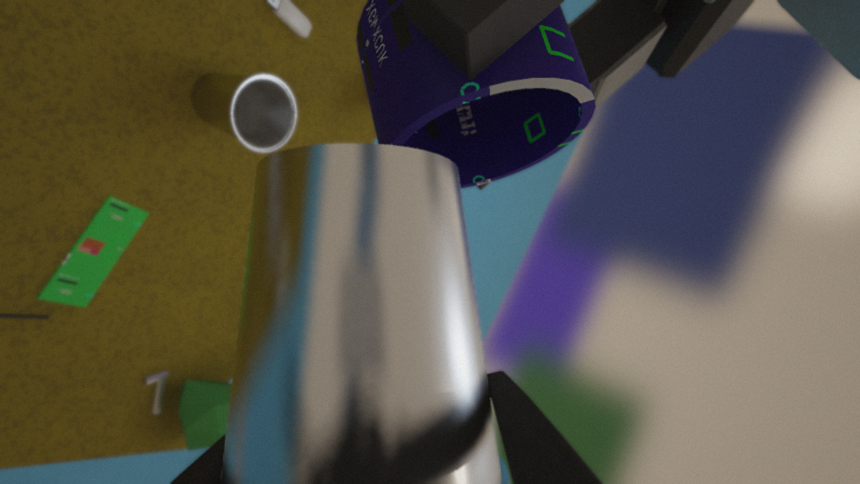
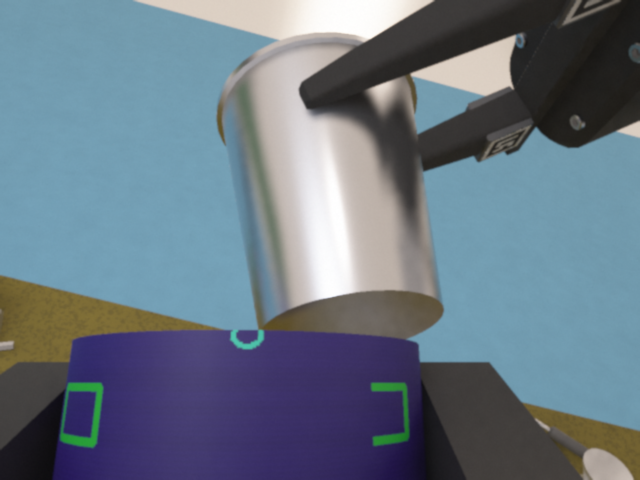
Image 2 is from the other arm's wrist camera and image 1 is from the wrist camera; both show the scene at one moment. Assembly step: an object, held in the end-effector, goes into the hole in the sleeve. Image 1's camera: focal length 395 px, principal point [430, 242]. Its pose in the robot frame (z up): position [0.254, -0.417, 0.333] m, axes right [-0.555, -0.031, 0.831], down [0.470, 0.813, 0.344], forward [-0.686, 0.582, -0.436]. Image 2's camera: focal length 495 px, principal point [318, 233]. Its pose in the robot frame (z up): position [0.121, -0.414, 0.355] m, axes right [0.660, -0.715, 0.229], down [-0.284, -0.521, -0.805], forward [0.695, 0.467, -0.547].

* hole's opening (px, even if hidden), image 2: [252, 346]
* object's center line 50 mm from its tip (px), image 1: [366, 412]
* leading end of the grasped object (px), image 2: [351, 327]
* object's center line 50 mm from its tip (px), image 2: [323, 153]
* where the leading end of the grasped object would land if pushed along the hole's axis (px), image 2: [352, 355]
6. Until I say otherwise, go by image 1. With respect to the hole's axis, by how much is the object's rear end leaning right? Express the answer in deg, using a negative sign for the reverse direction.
-12
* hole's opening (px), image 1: [486, 147]
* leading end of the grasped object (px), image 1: [361, 174]
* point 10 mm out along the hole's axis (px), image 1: [497, 183]
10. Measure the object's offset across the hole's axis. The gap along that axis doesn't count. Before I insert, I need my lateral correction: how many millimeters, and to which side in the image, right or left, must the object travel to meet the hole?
30 mm, right
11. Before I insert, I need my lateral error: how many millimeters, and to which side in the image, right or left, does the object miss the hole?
30 mm, left
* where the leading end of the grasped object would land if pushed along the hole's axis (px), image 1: [356, 148]
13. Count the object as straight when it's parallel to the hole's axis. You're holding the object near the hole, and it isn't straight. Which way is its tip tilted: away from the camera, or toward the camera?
toward
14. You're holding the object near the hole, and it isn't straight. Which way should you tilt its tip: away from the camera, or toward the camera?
away
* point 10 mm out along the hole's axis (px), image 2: [254, 287]
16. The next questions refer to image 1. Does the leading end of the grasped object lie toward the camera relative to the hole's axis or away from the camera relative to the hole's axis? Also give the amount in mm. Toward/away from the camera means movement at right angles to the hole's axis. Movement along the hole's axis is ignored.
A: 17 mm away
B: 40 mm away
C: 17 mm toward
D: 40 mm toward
C
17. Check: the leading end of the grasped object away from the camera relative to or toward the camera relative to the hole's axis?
toward
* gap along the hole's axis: 6 mm
